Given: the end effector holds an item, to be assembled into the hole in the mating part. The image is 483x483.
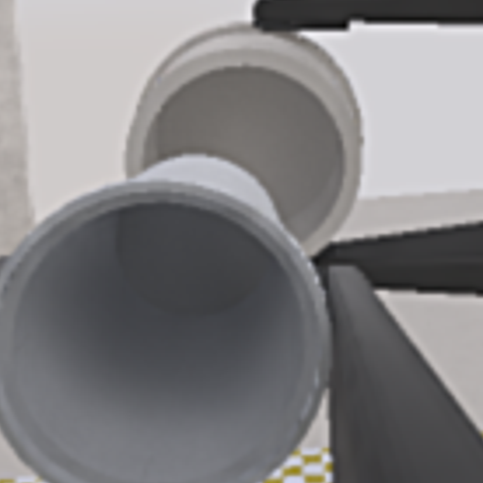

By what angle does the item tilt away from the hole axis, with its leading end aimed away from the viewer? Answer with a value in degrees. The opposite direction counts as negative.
5
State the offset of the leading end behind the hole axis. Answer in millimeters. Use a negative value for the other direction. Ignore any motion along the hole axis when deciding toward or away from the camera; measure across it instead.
3.9
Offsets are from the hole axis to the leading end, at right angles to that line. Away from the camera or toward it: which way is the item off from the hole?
away
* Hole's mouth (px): [244, 164]
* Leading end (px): [195, 239]
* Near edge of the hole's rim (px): [266, 68]
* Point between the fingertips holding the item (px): [180, 284]
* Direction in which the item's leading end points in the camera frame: [-0.08, -0.09, 0.99]
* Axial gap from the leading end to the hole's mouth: 28.7 mm
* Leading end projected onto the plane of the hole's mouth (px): [211, 180]
